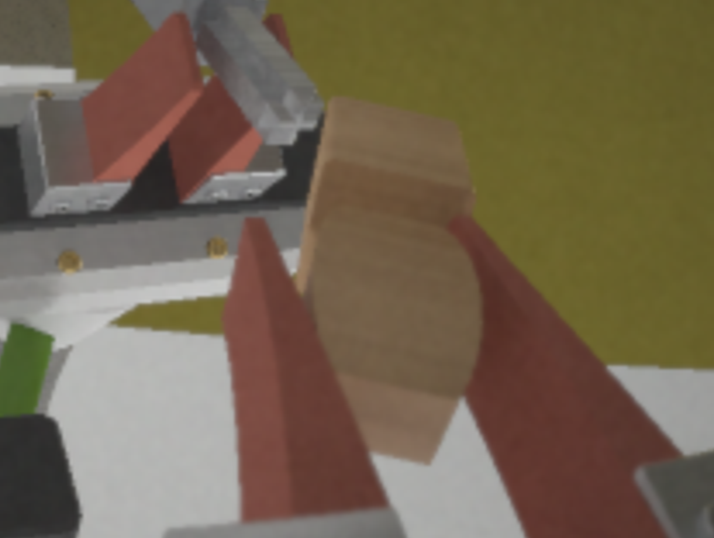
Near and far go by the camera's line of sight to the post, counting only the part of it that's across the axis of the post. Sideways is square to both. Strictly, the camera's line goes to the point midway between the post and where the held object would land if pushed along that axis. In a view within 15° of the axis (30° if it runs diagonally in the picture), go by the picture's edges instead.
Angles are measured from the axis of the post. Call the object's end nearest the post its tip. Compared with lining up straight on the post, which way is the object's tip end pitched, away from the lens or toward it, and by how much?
Away from the lens, 34°
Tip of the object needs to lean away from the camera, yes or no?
No
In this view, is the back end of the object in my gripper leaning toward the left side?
Yes
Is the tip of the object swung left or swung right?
It's swung right.
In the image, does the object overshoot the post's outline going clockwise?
No.
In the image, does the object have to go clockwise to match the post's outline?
Yes.
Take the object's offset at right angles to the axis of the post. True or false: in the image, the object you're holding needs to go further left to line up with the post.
True
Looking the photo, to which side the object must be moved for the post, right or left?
Left
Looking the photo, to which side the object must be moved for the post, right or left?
Left
